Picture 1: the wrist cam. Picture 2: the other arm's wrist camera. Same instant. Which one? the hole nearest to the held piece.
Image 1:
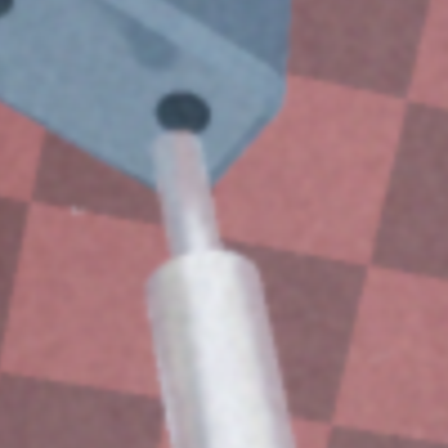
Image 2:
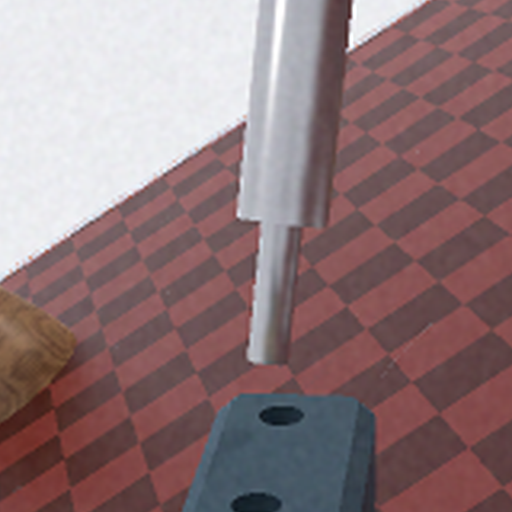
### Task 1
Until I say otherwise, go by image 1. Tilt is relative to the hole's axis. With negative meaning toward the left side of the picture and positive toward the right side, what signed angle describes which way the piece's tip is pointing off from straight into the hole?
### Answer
-13.9°
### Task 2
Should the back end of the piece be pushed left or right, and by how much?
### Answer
Left, 13.9°
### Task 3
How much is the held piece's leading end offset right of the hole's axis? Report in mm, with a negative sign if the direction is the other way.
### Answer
-0.3
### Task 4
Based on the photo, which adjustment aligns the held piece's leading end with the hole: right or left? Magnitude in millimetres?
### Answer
0.3 mm right
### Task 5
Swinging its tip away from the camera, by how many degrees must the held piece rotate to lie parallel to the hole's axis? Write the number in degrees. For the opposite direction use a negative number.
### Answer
13.8
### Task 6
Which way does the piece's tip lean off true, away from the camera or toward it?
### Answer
Toward
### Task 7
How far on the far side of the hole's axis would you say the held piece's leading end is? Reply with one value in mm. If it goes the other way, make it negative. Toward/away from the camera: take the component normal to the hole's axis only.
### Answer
-1.4
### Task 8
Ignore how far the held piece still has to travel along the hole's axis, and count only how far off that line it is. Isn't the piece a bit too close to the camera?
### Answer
Yes
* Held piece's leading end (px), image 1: (175, 146)
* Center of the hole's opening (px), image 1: (183, 114)
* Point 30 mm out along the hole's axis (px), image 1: (156, 337)
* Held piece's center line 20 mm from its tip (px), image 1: (212, 337)
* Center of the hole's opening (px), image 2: (281, 415)
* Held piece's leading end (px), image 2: (267, 362)
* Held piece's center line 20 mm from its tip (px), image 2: (287, 172)
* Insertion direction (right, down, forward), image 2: [-0.01, 0.87, 0.50]
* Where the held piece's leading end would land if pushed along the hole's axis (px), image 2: (269, 419)
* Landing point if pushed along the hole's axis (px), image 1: (181, 100)
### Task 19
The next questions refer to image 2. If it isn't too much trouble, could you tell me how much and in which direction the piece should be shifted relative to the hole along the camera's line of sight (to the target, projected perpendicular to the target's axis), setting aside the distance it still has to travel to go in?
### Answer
0.8 mm away from the camera
